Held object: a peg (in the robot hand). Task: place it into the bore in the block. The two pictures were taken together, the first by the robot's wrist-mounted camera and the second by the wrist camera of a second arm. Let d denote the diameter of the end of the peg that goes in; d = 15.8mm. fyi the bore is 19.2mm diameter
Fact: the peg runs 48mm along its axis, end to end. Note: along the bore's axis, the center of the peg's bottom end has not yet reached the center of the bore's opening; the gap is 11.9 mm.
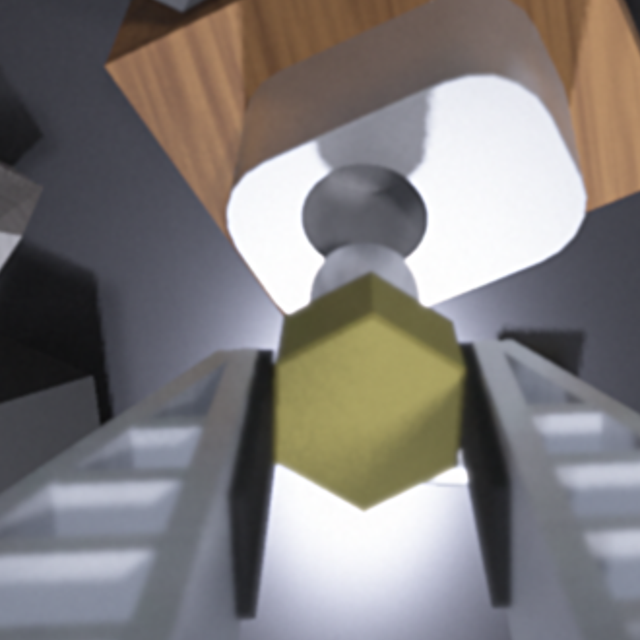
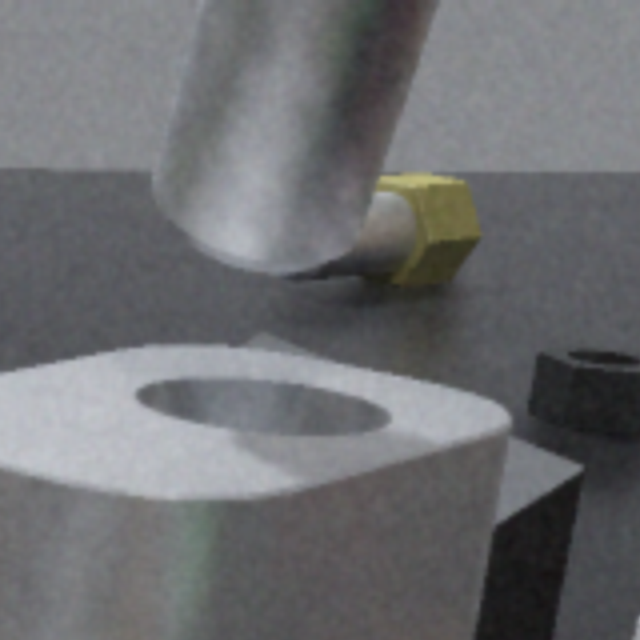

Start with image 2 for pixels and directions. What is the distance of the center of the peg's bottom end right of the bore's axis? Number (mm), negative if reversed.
-3
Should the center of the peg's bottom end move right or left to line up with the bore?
Right
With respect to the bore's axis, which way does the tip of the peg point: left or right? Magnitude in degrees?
Left, 9°
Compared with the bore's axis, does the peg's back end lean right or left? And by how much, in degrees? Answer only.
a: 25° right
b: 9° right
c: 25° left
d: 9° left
b
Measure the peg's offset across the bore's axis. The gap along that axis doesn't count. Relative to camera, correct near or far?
Near
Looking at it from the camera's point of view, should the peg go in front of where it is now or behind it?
front
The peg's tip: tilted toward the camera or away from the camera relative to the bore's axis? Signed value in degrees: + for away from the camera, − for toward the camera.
19
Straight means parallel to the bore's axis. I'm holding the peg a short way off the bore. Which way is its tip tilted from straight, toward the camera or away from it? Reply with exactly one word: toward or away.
away
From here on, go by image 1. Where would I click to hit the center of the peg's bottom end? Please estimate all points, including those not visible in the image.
[364, 294]
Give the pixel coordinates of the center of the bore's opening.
[364, 219]
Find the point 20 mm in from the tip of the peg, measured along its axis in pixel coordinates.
[365, 336]
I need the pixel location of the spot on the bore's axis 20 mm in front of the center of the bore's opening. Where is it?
[360, 302]
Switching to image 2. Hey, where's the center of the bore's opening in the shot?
[262, 405]
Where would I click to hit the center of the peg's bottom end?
[249, 228]
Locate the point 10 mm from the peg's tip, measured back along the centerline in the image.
[288, 100]
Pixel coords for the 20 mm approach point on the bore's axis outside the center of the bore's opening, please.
[301, 121]
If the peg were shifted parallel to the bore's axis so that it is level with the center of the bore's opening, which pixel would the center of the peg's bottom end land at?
[228, 391]
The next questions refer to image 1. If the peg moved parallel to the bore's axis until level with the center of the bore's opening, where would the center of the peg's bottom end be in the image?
[366, 246]
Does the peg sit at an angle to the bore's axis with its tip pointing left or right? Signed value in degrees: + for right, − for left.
-1
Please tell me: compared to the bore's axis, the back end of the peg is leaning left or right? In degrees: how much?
Right, 1°
